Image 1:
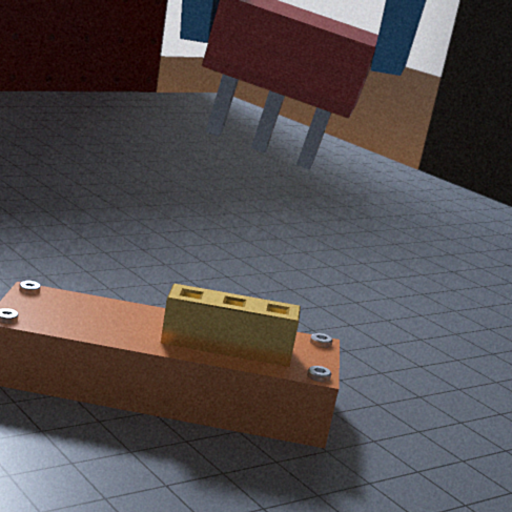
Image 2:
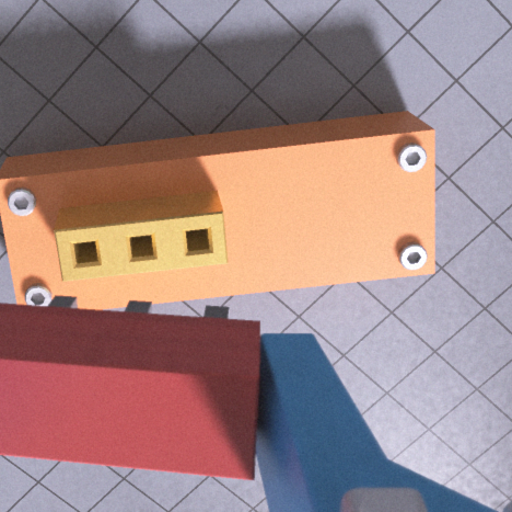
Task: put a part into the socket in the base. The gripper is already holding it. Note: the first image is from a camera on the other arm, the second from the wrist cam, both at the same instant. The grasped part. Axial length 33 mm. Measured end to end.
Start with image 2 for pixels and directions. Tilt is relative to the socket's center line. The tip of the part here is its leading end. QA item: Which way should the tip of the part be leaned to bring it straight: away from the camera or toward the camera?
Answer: The tip should be leaned 6° toward the camera.
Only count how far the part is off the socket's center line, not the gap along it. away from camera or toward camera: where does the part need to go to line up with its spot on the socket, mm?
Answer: away from camera, 8 mm
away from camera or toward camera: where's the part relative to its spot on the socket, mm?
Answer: toward camera, 8 mm
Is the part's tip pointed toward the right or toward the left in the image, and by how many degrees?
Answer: Toward the right, 9°
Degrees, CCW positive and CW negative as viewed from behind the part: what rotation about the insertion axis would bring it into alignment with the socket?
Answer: 7°
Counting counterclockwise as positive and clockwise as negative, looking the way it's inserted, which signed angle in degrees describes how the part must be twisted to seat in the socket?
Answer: 7°
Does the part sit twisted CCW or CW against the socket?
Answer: It sits twisted 7° CW.
